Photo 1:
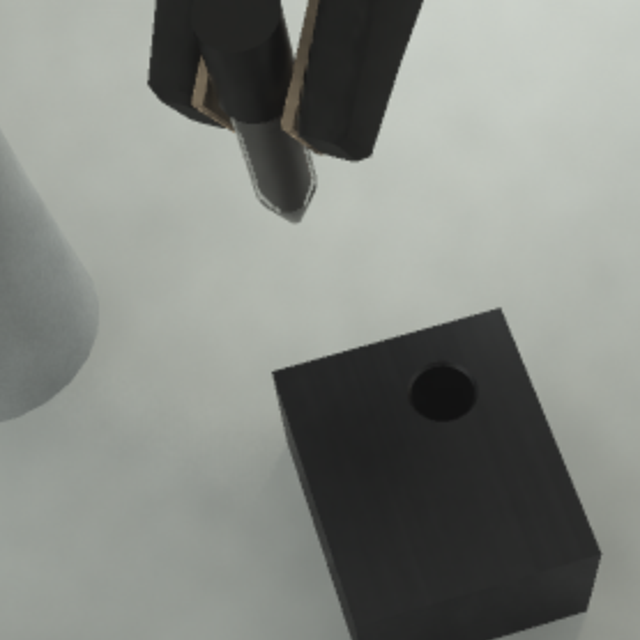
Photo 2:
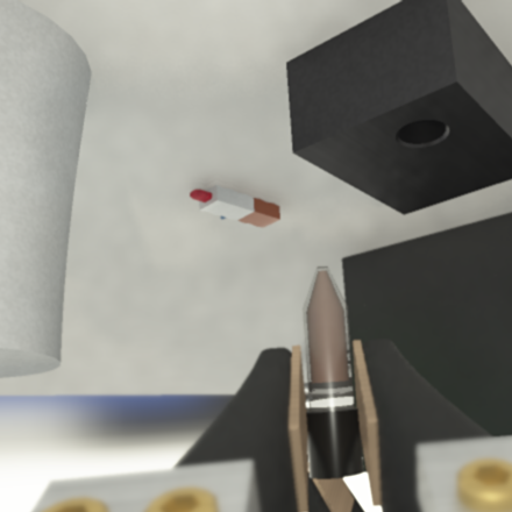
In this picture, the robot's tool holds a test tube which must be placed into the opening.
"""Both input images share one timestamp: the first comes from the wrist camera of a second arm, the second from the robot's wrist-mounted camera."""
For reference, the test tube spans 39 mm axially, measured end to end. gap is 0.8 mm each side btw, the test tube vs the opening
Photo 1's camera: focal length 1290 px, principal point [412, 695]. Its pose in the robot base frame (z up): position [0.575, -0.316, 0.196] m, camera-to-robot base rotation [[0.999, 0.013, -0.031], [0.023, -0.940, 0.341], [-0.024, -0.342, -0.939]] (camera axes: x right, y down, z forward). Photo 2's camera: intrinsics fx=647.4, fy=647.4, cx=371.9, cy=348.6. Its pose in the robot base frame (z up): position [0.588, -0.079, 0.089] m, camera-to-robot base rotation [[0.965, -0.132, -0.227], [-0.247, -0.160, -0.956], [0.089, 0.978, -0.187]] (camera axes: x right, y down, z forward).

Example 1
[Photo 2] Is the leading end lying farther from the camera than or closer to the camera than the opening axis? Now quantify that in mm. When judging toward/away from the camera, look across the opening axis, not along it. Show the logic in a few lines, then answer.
Photo 2: leading end at [322, 267], opening at [422, 134]
Photo 1: leading end at [295, 217], opening at [442, 391]
Let g be the gap along the axis, d the offset away from photo 2's camera, and s the offset to the right in photo 2
s ≈ -22.3 mm
In photo 2 it looks 21.2 mm out along the axis: 0.88 g + 0.48 d + 0.04 s = 21.2
In photo 1 it looks 24.0 mm out along the axis: 0.55 g - 0.81 d - 0.19 s = 24.0
Solving: g = 28.0 mm, d = -5.4 mm
Final answer: Closer, 5.4 mm
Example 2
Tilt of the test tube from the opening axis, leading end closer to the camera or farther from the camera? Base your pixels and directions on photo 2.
Closer
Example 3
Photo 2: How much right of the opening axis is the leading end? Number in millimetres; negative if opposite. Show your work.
Leading end at [322, 267], opening at [422, 134]
Gap along the axis ≈ 28.1 mm
Pushed straight in, it lands at [311, 132]
Its miss has a component of 110.1 px left
Scale that way ≈ 4.94 px/mm
Offset = 110.1 / 4.94 = 22.3 mm
Final answer: -22.3
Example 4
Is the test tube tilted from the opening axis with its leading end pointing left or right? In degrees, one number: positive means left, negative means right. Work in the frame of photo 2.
-1
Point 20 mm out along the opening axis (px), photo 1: [442, 312]
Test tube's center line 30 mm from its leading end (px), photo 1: [252, 70]
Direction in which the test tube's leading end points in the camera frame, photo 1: [0.08, 0.21, 0.97]
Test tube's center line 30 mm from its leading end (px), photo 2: [333, 424]
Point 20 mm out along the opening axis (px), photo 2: [432, 225]
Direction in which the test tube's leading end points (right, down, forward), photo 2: [-0.07, -1.00, 0.04]
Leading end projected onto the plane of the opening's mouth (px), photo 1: [314, 338]
